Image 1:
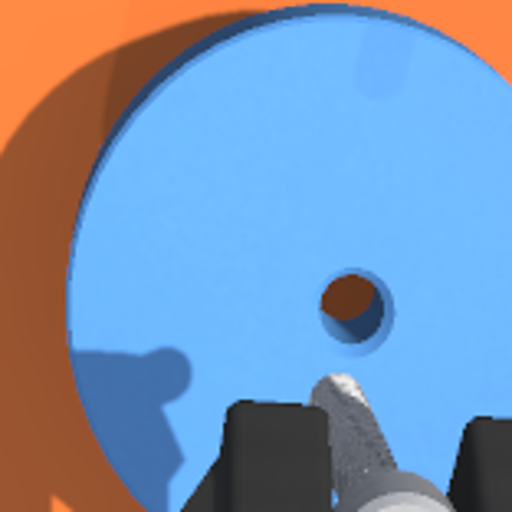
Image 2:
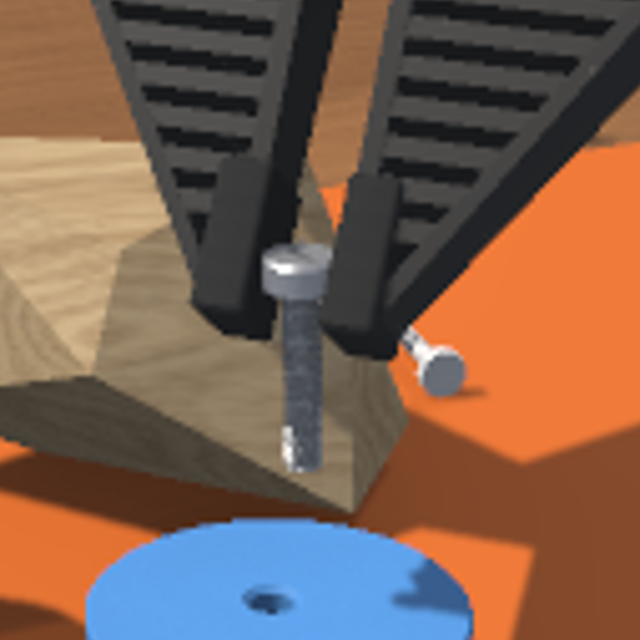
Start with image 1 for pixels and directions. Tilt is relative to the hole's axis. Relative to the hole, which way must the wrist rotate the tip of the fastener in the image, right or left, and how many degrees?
Right, 2.5 degrees

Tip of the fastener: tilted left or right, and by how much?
Left by 2.5°

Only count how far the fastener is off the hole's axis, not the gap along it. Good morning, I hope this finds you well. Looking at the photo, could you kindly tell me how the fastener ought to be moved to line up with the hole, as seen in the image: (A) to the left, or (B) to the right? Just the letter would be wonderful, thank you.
B

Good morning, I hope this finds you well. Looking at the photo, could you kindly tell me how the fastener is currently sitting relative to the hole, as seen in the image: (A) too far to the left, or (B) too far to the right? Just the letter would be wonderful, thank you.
A

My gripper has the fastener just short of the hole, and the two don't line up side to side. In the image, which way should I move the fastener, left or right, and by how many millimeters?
Right, 3.0 mm
